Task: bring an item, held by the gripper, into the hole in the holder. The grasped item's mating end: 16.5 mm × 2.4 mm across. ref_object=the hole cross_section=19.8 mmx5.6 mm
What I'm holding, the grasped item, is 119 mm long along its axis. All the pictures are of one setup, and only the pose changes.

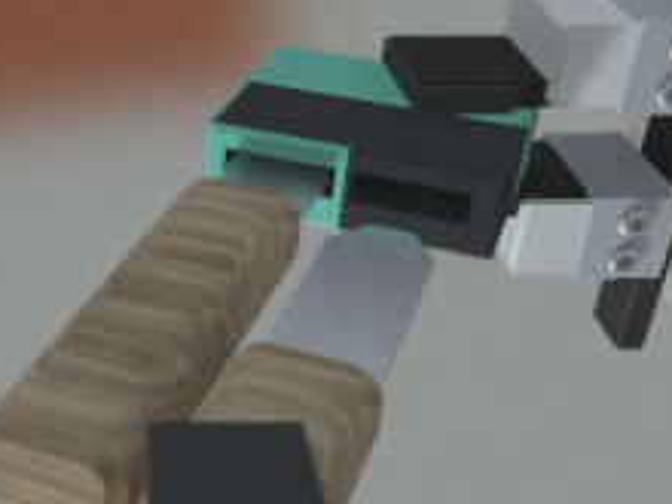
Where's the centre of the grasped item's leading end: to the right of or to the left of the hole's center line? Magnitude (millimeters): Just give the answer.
0.0 mm
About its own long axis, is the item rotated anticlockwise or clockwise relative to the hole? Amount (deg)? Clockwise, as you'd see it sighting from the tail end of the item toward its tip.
0°
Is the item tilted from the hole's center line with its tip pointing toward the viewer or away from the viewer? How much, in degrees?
0°
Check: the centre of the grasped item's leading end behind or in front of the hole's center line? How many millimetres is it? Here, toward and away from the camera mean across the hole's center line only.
0.0 mm

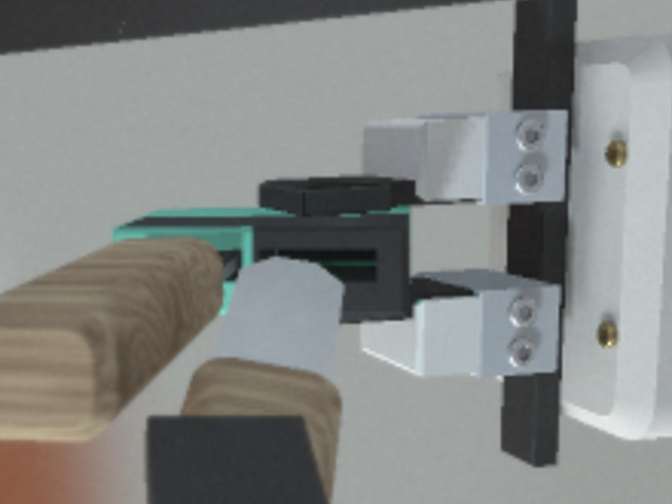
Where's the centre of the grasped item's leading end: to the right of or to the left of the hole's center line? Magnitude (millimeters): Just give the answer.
Left, 3.0 mm
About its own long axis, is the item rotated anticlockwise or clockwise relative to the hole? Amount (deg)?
Clockwise, 10°
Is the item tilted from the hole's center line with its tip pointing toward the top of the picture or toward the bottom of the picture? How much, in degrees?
Up, 16°
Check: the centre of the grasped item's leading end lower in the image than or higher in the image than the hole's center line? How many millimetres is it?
Higher, 1.2 mm

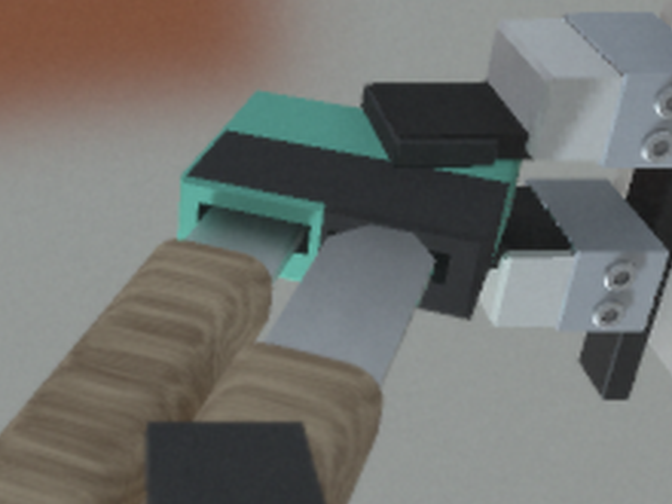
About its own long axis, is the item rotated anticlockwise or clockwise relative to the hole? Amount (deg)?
0°
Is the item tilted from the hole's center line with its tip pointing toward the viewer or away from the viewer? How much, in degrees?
0°
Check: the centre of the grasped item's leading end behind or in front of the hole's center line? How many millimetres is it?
In front, 5.4 mm

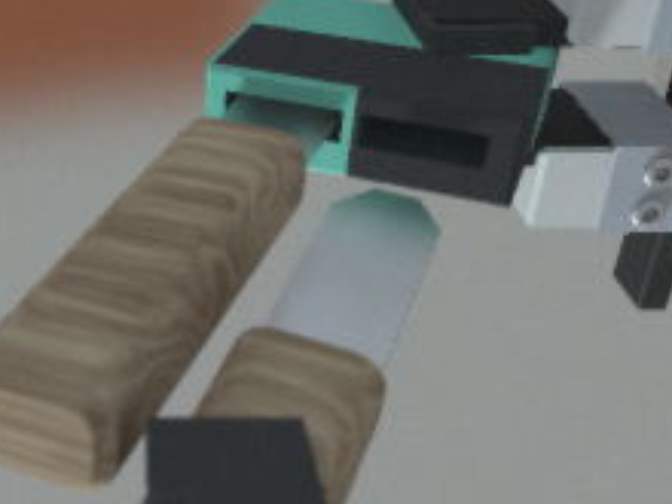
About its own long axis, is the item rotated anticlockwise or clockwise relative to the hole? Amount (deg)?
Clockwise, 4°
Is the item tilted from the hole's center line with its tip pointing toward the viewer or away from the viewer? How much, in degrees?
Toward, 4°
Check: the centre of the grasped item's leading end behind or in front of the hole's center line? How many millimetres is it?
Behind, 6.7 mm
